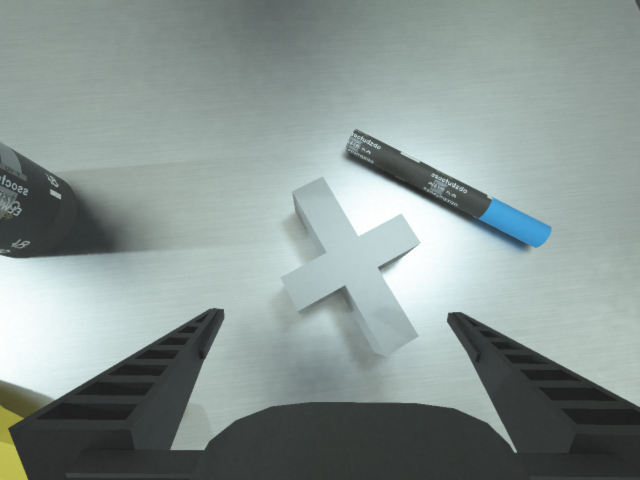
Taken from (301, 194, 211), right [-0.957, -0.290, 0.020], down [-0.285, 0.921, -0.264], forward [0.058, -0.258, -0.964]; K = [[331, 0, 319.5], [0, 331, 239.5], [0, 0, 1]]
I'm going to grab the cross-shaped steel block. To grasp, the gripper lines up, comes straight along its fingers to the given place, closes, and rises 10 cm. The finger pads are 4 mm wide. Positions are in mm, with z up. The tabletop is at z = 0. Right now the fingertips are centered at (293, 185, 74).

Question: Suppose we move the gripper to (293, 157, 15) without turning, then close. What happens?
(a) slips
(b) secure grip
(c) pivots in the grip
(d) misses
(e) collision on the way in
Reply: b
